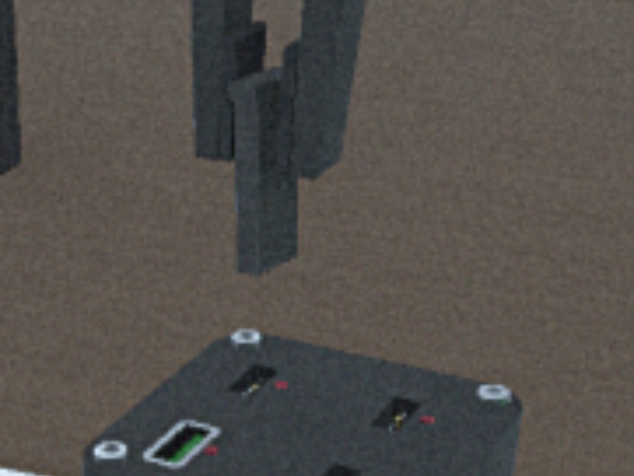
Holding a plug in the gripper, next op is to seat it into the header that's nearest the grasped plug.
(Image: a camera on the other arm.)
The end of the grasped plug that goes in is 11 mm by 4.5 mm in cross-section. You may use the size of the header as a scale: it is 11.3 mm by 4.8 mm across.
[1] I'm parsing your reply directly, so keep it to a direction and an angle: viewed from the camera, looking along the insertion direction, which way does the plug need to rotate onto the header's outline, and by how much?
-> counterclockwise 11°

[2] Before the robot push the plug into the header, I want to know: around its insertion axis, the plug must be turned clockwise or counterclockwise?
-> Counterclockwise

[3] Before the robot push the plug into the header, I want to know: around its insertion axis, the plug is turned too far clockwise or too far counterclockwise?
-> Too far clockwise

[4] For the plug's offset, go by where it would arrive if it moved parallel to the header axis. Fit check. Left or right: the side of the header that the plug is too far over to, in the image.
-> Right

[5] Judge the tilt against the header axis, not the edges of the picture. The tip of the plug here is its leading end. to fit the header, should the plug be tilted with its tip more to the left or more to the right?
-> left

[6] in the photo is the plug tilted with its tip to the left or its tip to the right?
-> right

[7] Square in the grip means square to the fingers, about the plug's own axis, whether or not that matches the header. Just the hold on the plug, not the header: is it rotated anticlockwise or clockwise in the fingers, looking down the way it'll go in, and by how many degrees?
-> Clockwise, 11°

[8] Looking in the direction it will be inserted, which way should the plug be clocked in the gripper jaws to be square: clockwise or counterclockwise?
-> Counterclockwise
